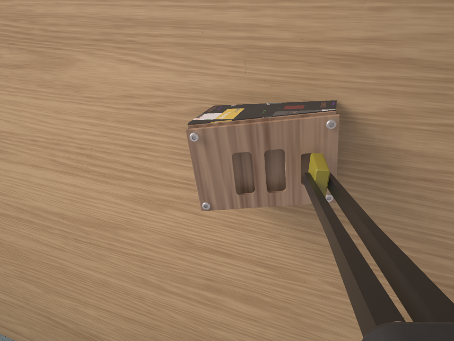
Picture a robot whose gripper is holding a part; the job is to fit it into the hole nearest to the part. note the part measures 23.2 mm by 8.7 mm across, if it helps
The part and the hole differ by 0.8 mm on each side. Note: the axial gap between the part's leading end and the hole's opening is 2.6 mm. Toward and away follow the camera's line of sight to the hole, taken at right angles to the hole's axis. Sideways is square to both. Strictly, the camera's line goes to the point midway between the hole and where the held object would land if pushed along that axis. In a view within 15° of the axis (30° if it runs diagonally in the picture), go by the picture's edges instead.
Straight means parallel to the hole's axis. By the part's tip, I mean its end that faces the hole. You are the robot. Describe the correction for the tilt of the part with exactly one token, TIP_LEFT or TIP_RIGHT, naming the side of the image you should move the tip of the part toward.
TIP_LEFT
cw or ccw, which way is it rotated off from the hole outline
cw
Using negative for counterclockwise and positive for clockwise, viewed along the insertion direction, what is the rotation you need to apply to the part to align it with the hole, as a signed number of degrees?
-7°
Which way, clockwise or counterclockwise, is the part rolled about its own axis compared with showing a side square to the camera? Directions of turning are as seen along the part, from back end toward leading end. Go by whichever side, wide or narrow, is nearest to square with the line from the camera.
Clockwise
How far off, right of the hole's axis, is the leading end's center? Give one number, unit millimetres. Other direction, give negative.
4.6
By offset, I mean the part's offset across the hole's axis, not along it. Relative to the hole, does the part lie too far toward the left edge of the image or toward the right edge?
It lies too far toward the right edge.
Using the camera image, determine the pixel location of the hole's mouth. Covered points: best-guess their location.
(308, 169)
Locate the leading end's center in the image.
(315, 168)
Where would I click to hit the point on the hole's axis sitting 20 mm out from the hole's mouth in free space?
(313, 182)
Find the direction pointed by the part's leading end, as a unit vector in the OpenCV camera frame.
[0.14, -0.44, 0.89]
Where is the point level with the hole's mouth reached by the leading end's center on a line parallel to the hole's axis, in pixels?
(314, 166)
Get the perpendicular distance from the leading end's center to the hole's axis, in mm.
4.6 mm
